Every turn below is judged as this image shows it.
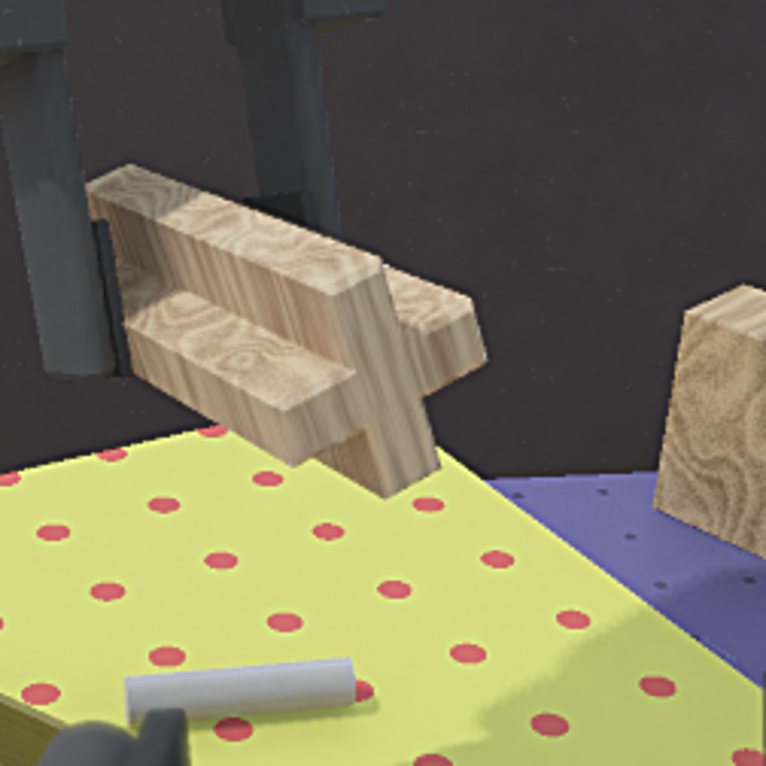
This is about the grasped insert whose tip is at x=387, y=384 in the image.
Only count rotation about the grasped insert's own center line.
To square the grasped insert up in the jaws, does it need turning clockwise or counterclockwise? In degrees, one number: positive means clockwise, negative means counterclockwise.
17
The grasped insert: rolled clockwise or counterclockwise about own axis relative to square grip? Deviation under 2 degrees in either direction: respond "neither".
counterclockwise
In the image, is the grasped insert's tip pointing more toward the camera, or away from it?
toward
